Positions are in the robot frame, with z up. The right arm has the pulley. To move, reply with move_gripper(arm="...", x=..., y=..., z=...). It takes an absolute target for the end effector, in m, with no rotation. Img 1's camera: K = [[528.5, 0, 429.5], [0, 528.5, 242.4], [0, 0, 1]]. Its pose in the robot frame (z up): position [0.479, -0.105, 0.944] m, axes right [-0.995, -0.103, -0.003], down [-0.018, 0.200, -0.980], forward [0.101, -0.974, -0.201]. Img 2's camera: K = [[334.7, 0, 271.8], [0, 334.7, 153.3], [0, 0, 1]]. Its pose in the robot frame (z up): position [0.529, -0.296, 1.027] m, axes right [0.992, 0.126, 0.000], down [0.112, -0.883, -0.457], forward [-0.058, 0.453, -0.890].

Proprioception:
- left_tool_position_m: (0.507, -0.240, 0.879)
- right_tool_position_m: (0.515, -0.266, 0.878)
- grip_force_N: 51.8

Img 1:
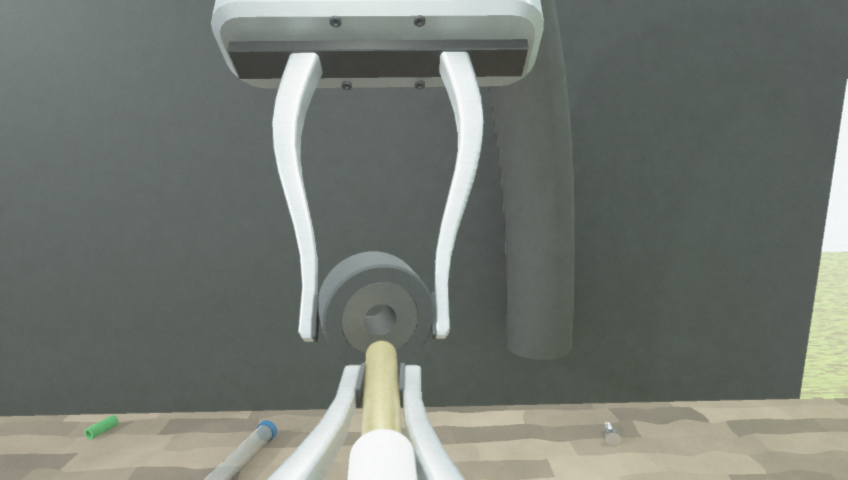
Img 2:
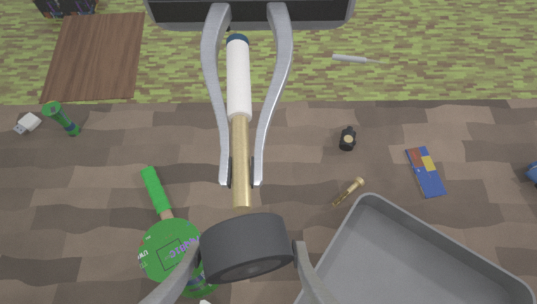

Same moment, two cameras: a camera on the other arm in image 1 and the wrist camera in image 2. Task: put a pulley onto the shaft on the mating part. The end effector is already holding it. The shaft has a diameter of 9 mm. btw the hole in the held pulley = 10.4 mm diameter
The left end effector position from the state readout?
(0.507, -0.240, 0.879)
